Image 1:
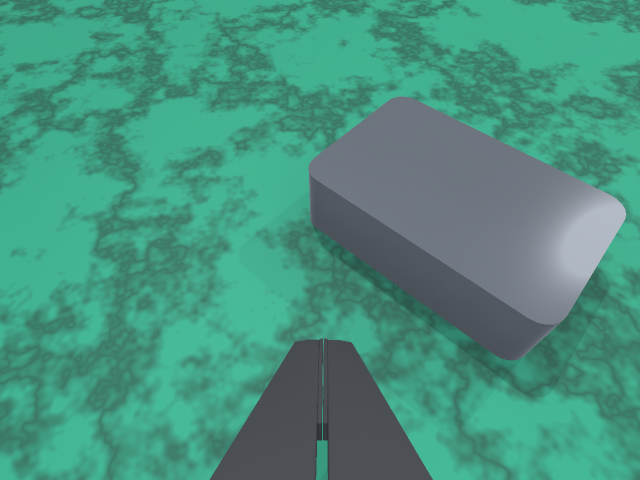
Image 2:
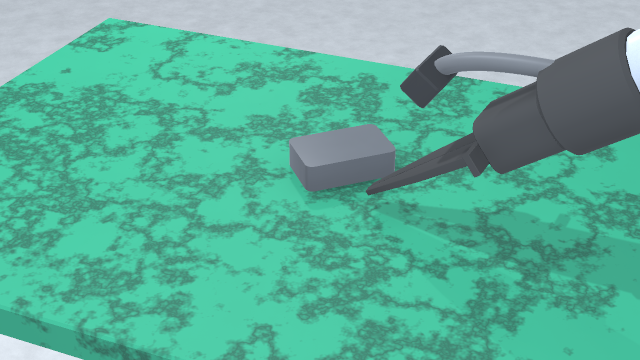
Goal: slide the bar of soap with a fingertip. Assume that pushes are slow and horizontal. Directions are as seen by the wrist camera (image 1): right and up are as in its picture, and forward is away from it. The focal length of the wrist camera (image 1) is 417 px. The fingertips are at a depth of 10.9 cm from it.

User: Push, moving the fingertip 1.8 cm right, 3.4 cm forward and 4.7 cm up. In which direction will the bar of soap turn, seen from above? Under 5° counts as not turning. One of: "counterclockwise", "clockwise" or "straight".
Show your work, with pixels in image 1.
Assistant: The push goes from (323, 345) to (373, 183).
In image 1, it goes mostly up.
The center of mass is at (450, 212). Projected to the push's height, it's at (452, 207).
The push's line passes left of the center of mass.
Pushing up, left of the center of mass, turns it clockwise.
Answer: clockwise

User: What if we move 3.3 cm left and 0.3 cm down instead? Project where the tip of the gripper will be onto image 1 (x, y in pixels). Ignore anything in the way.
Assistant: (197, 358)

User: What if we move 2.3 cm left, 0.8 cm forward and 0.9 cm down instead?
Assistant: (241, 370)
